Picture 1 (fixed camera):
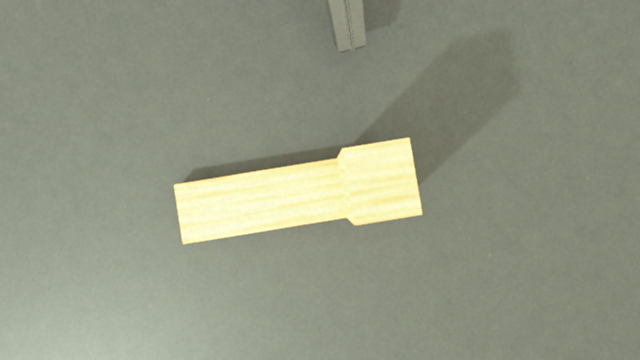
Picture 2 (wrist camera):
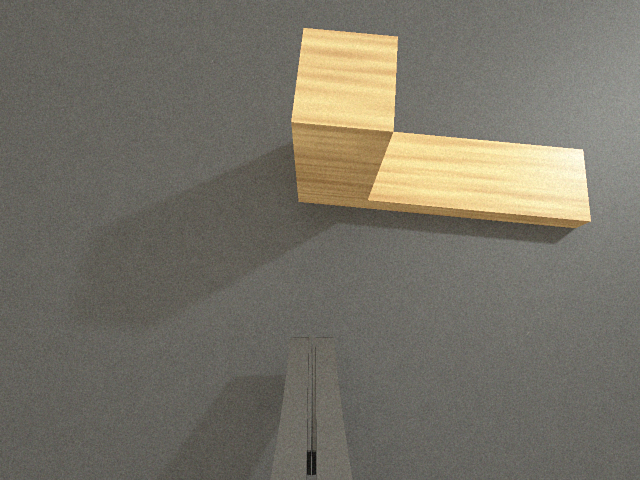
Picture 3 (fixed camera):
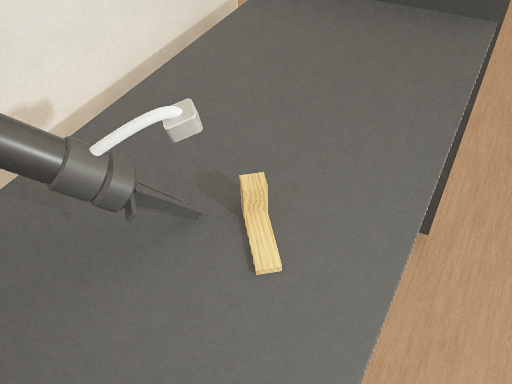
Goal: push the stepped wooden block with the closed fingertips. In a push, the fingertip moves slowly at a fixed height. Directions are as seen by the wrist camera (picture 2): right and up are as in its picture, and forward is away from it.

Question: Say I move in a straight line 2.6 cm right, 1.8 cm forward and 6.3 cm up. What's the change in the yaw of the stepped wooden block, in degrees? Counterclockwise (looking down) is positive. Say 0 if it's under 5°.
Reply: 0
